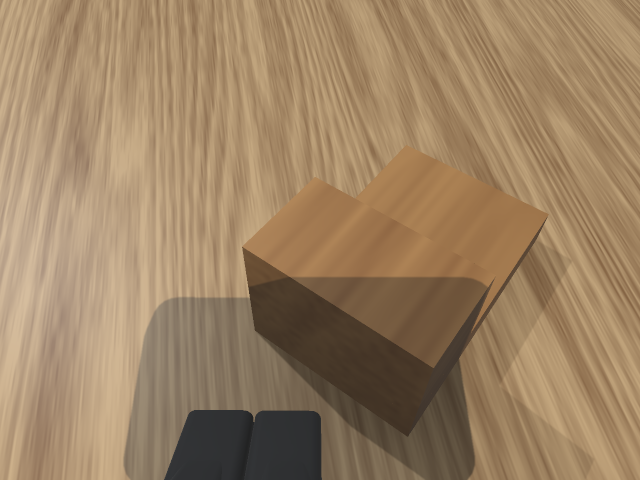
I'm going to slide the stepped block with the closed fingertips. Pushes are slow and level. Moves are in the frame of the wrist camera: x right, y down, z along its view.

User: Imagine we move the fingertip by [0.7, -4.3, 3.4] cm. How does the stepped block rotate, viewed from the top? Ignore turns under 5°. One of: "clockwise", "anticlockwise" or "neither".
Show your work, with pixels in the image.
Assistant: The push goes from [255, 455] to [300, 215].
In the image, it goes mostly up.
The center of mass is at [390, 278]. Projected to the push's height, it's at [397, 240].
The push's line passes left of the center of mass.
Pushing up, left of the center of mass, turns it clockwise.
Answer: clockwise

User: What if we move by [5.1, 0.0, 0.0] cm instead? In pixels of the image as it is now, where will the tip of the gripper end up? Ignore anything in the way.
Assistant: [552, 455]

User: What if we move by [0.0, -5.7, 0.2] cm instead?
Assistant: [256, 129]
